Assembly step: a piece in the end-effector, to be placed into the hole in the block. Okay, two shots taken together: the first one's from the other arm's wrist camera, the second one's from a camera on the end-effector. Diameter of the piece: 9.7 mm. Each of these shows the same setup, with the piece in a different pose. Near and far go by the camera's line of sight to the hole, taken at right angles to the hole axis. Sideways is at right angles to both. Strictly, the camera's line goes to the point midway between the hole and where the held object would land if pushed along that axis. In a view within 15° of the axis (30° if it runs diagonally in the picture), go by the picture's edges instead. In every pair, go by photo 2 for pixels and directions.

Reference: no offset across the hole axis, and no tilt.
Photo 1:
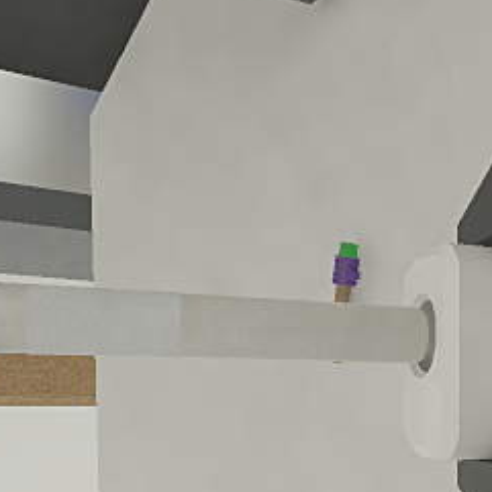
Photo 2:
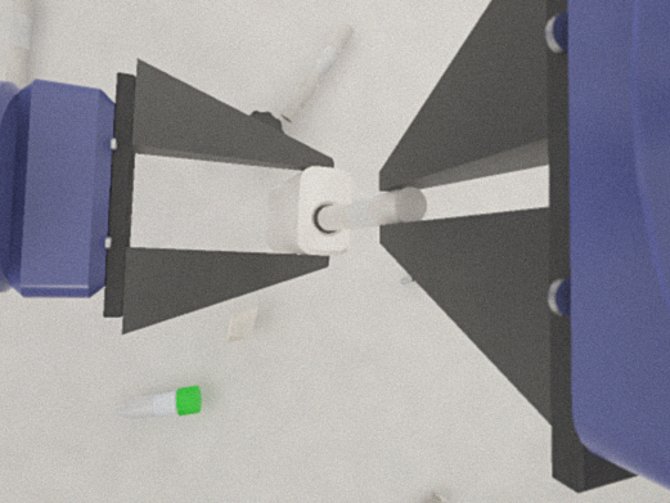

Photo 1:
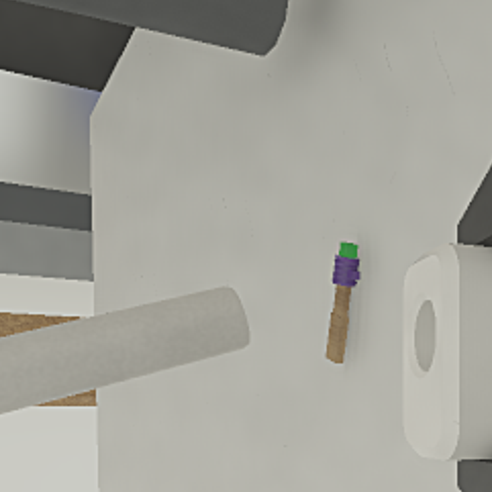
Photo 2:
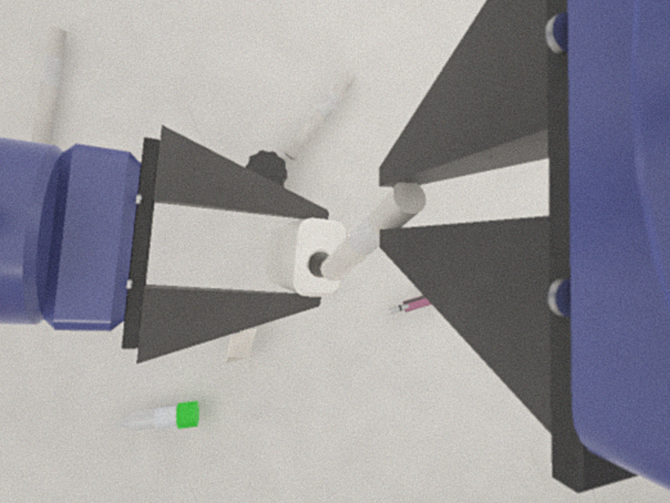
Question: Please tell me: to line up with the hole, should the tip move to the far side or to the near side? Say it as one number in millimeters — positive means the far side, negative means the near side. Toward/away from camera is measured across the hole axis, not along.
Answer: 4
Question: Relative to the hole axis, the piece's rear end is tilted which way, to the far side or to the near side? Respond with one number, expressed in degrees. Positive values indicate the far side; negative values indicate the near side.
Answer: -3
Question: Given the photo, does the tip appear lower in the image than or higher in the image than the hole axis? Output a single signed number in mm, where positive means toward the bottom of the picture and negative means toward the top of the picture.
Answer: 2
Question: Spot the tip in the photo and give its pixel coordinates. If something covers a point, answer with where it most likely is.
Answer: [332, 270]
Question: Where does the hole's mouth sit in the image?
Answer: [321, 264]

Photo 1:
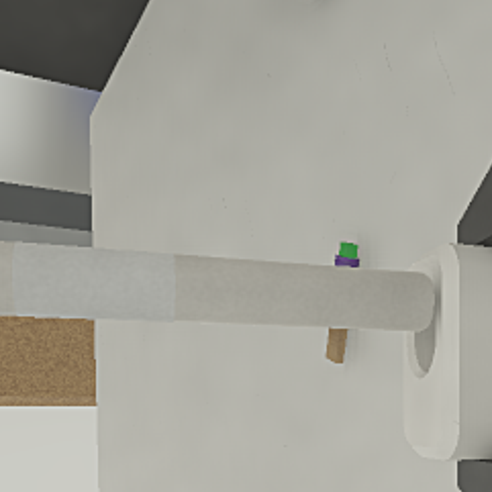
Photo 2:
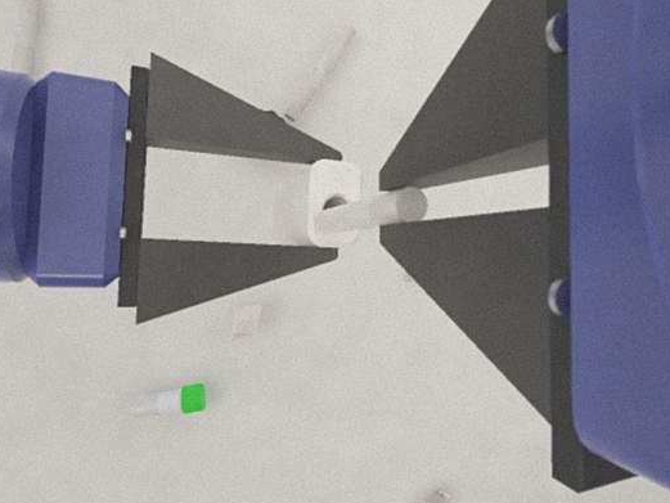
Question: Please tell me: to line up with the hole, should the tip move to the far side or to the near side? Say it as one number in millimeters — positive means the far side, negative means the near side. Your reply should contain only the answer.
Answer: 7
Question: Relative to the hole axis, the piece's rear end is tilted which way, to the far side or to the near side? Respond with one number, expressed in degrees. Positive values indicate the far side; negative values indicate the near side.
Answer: 0
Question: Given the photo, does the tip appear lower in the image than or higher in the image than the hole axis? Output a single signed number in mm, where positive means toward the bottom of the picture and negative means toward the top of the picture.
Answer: 3
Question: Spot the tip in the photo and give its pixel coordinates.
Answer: [325, 221]
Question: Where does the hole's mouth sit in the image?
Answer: [338, 210]

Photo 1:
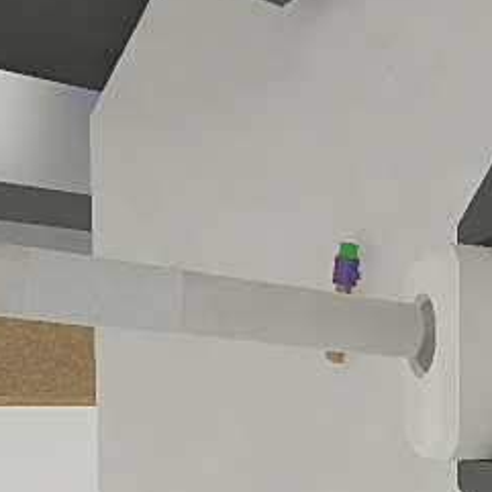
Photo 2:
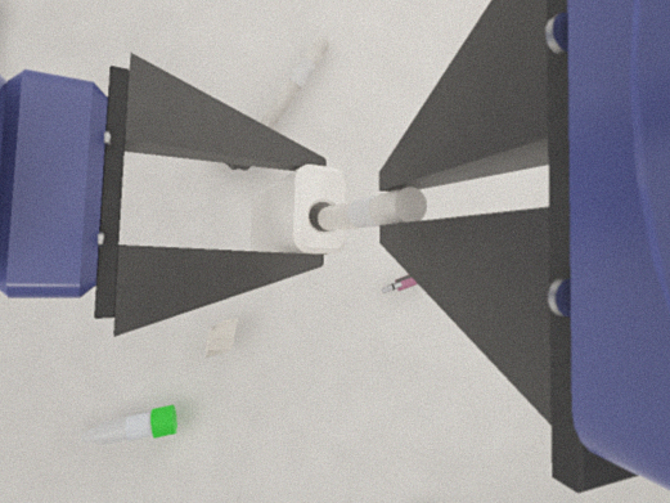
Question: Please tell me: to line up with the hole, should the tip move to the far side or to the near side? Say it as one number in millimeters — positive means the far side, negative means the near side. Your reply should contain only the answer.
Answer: -1
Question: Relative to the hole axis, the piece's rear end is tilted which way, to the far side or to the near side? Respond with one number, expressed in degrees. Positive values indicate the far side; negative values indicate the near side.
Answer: -6
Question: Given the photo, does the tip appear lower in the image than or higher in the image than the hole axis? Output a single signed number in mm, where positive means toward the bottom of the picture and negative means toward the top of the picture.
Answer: 1
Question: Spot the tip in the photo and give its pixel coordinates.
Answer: [328, 218]
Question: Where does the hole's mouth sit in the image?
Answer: [324, 216]

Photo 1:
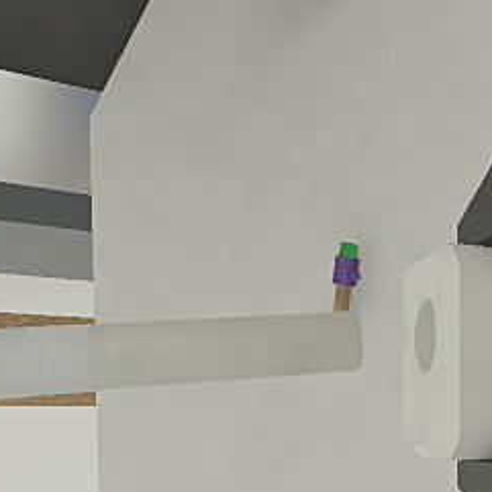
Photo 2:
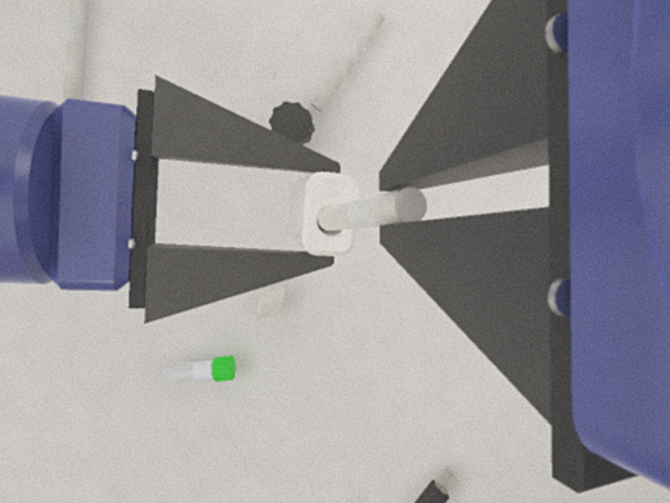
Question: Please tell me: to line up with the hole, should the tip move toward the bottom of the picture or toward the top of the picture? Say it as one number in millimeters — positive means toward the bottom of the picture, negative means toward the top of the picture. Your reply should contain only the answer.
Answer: 2
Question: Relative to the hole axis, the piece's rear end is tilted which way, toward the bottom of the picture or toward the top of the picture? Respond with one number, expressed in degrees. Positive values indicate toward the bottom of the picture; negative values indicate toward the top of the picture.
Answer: -5
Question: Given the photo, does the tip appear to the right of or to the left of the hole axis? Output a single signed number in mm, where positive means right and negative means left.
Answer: -3
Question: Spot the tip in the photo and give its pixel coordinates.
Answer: [328, 218]
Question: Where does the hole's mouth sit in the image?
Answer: [331, 221]

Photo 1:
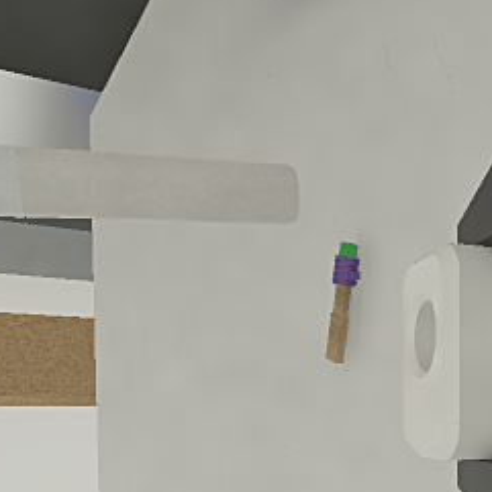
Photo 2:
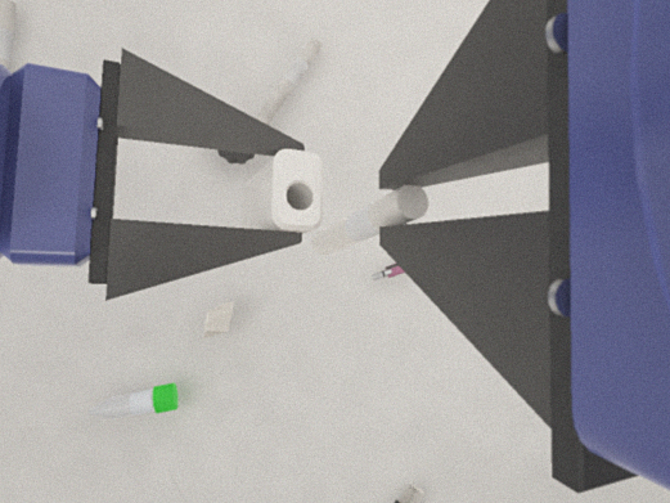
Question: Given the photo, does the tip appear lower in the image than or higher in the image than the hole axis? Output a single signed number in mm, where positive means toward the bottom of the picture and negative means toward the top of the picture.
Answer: 22
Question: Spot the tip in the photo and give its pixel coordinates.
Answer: [322, 243]
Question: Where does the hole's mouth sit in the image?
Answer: [300, 196]
